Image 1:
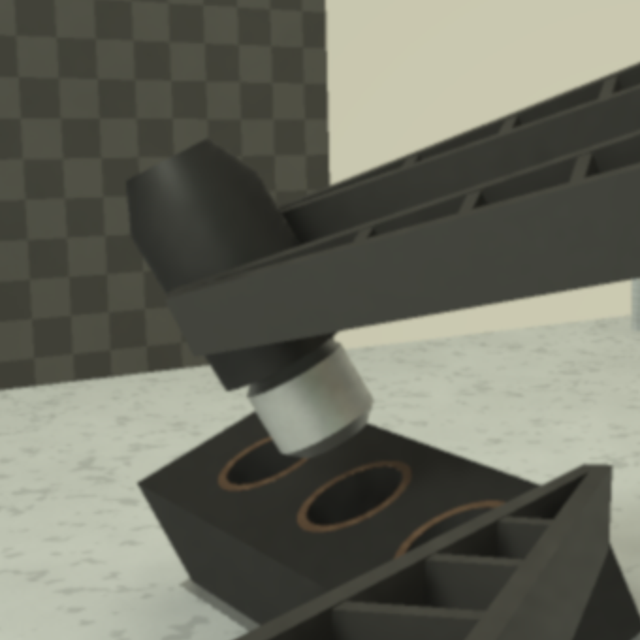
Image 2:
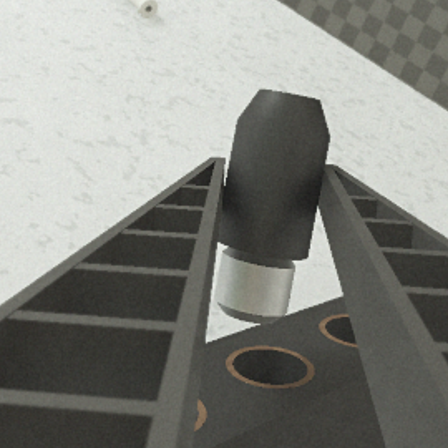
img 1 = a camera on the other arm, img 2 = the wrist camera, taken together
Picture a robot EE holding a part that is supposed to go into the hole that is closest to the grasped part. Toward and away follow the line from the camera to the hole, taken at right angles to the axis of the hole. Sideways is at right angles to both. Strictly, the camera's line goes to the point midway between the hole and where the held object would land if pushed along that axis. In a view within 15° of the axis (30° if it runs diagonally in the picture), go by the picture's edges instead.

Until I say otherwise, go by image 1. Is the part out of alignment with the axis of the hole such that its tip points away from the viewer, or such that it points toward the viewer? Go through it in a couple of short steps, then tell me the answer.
If it were straight, the part would be seen about 68° from end-on
It's seen about 79° from end-on
Its back end leans 79 - 68 = 11° away from the viewer, so its tip points toward the viewer
Final answer: Toward
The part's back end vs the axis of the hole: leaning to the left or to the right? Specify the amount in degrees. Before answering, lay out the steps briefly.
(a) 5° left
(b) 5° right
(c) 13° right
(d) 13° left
Tip at (335, 438)
30 mm back along its center line: (227, 258)
If it were straight, that would be at (246, 256)
The difference has a component of 18.4 px to the left
At about 7.4 px/mm, that's 18.4 / 7.4 = 2.5 mm
Its back end leans asin(2.5 / 30) = 5° that way, so its tip points to the right
Final answer: a
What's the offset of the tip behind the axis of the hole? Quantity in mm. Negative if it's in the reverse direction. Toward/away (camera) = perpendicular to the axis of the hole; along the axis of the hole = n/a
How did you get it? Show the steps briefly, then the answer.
Image 1: tip at (335, 438), hole at (354, 495)
Image 2: tip at (248, 315), hole at (270, 366)
Let g be the gap along the axis, d the offset away from image 1's camera, and s the offset to the right in image 1
s ≈ 1.2 mm
In image 1 it looks 8.7 mm out along the axis: 0.91 g + 0.41 d = 8.7
In image 2 it looks -5.1 mm across the axis (right is positive): 0.87 d + 0.49 s = -5.1
Solving: g = 12.5 mm, d = -6.5 mm
Final answer: -6.5
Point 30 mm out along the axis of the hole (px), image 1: (270, 325)
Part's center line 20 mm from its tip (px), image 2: (266, 218)
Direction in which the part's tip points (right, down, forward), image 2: [-0.19, 0.98, -0.01]
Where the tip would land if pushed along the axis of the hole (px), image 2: (244, 373)
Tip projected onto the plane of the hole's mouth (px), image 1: (369, 507)
